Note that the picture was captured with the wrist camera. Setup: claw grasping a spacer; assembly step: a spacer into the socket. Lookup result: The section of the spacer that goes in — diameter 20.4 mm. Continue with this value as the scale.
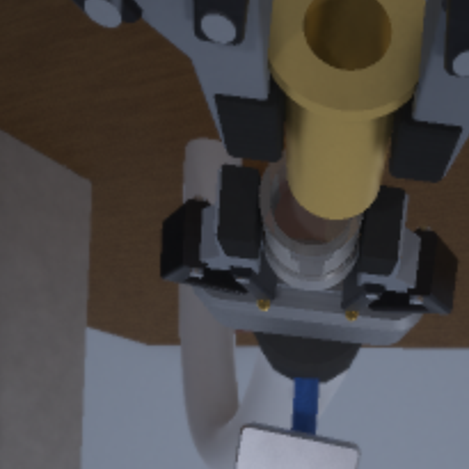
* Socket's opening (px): (312, 200)
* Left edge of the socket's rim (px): (269, 196)
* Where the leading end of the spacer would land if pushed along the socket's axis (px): (329, 222)
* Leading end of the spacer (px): (334, 174)
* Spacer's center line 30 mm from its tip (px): (346, 44)
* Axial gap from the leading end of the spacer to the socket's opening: 27.9 mm
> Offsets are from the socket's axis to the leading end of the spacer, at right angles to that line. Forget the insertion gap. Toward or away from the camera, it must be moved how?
Away from the camera
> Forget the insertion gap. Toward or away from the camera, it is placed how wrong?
Too much toward the camera
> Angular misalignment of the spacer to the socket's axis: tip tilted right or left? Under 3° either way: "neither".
neither
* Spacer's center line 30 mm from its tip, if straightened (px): (342, 90)
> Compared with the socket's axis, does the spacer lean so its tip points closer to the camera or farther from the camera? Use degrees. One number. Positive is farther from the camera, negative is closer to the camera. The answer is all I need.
-14
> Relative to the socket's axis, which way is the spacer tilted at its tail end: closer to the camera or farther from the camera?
Farther
